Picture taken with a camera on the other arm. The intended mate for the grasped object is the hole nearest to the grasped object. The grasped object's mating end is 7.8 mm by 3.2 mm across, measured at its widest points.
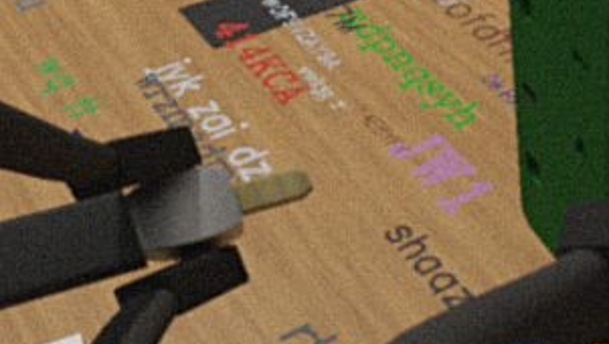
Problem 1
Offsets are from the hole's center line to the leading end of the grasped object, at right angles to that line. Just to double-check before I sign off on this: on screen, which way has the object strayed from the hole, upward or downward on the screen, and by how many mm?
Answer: Downward, 3.4 mm
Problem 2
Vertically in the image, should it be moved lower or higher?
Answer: Higher
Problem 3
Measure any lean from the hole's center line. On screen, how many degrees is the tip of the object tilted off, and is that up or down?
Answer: 3°, down
